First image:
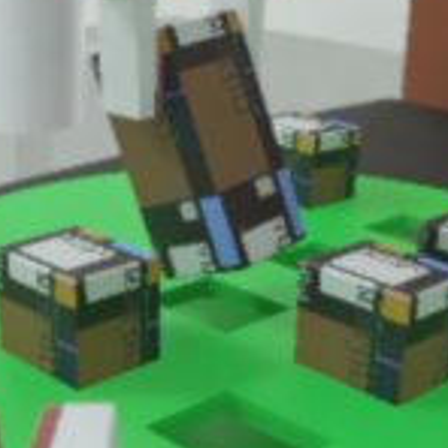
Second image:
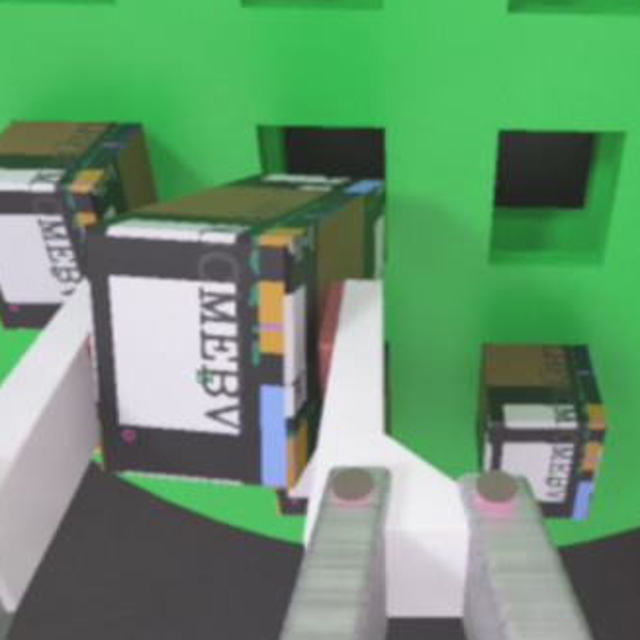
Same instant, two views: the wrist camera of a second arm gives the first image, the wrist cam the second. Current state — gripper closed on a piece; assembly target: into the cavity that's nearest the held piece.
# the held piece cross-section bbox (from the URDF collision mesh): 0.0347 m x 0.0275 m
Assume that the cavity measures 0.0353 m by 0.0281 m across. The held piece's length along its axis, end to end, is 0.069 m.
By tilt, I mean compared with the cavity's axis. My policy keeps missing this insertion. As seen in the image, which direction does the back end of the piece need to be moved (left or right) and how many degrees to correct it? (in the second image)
Right, 12 degrees

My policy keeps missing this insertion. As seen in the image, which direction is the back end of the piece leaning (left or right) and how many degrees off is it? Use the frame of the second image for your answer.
Left, 12 degrees

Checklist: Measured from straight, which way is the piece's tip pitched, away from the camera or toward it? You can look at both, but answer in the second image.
The tip is pitched 19° away from the camera.

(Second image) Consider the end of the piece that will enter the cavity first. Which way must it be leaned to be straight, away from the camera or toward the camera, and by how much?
Toward the camera, 19°

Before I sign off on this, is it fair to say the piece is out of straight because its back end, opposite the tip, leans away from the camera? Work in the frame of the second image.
No

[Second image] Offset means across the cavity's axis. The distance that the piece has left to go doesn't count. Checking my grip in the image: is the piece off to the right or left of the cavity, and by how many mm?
Right, 1.9 mm

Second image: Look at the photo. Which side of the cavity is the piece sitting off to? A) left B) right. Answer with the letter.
B

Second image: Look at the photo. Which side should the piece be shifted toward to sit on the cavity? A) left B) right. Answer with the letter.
A

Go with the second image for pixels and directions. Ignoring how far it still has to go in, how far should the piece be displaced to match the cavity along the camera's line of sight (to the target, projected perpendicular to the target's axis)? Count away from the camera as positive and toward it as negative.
-5.9 mm

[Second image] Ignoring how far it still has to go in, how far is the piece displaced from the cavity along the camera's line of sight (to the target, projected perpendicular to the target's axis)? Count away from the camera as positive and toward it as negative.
+5.9 mm

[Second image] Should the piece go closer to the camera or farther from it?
Closer
